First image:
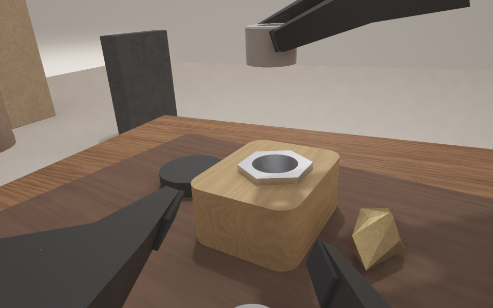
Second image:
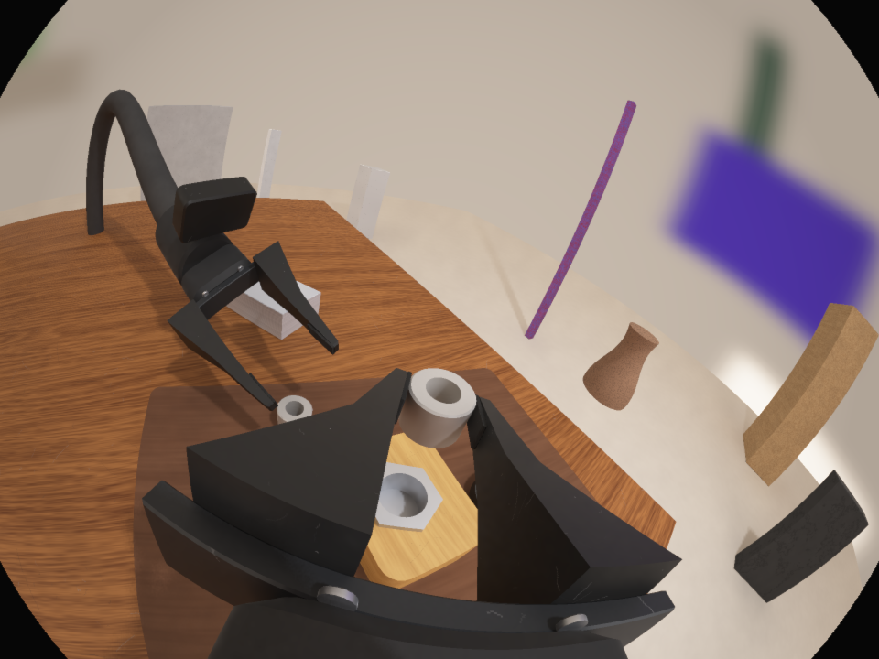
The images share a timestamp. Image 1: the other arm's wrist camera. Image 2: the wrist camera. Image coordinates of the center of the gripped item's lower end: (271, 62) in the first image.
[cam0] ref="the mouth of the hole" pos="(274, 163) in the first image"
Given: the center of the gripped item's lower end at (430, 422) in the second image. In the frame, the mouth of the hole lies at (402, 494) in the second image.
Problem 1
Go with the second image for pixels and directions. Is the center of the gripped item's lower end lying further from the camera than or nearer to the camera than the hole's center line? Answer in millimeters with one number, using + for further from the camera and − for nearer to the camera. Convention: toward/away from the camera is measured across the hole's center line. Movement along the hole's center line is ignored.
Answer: 2
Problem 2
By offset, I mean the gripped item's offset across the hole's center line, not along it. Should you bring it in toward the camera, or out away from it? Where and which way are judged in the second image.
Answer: In toward the camera
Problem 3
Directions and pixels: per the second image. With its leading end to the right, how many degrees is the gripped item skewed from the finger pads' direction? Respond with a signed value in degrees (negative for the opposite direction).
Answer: 3.0
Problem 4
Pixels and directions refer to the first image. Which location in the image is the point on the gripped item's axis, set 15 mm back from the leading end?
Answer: (271, 34)
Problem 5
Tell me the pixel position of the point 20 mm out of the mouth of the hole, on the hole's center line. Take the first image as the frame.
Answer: (274, 133)
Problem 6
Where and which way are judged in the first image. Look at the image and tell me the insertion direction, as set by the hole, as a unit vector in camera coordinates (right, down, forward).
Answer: [0.04, 0.92, 0.39]
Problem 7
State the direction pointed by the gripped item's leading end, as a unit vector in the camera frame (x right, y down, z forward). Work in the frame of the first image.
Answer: [0.04, 0.91, 0.40]
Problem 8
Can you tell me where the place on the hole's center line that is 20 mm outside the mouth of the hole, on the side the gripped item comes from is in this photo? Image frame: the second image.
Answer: (411, 478)
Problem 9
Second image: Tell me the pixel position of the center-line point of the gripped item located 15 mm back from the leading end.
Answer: (440, 398)
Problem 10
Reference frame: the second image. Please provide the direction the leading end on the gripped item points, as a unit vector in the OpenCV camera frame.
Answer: [-0.29, 0.82, 0.49]
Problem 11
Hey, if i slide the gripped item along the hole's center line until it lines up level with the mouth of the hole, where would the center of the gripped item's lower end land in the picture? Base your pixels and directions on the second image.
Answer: (398, 488)
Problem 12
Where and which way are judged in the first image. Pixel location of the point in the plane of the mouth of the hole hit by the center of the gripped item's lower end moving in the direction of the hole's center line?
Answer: (272, 165)
